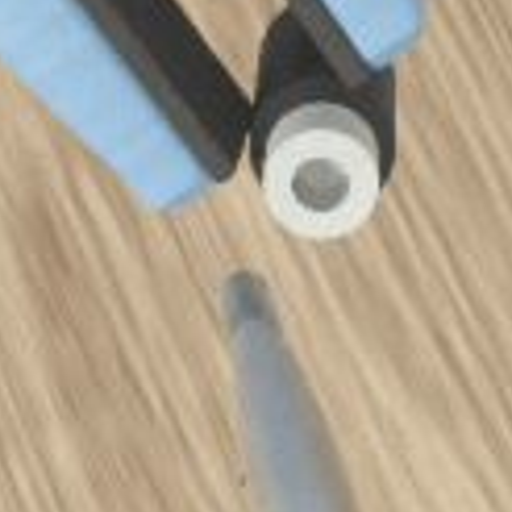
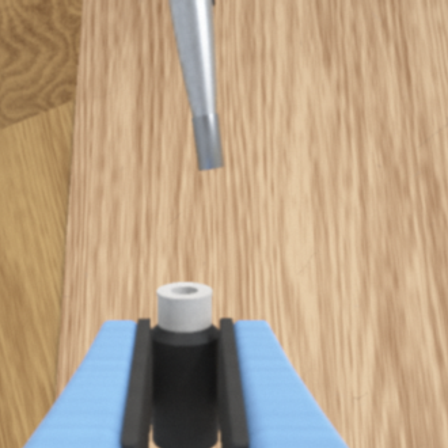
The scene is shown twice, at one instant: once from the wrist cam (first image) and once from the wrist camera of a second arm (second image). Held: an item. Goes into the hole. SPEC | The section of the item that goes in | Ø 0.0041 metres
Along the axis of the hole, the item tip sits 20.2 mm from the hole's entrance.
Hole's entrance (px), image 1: [320, 185]
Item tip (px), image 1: [243, 296]
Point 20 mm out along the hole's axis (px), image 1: [315, 295]
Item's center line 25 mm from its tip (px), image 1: [293, 470]
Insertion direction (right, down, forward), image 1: [0.04, -0.59, 0.80]
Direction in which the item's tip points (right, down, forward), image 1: [-0.13, -0.59, 0.80]
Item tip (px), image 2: [211, 168]
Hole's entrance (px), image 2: [184, 290]
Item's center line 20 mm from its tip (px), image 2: [193, 26]
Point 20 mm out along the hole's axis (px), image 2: [183, 168]
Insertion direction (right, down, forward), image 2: [0.03, 0.92, 0.39]
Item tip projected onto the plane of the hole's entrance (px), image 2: [210, 295]
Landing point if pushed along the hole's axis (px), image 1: [255, 184]
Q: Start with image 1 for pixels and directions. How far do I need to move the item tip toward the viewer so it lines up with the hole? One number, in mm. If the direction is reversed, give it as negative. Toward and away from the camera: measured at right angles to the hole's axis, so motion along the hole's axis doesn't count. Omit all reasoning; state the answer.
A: 0.4
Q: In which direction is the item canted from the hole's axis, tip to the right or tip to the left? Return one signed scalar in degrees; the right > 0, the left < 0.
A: -10
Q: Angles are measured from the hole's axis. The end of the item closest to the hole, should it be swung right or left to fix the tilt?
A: It should be swung right.
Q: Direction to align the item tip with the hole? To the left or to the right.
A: Right
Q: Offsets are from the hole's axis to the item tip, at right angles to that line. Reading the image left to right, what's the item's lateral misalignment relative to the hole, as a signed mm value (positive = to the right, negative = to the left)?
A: -5.2 mm
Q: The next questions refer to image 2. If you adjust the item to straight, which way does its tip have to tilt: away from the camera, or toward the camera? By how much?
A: Away from the camera, 6 degrees
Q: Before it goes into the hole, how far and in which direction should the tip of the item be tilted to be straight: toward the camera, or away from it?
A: 6° away from the camera
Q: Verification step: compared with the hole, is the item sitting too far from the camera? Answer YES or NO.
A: NO
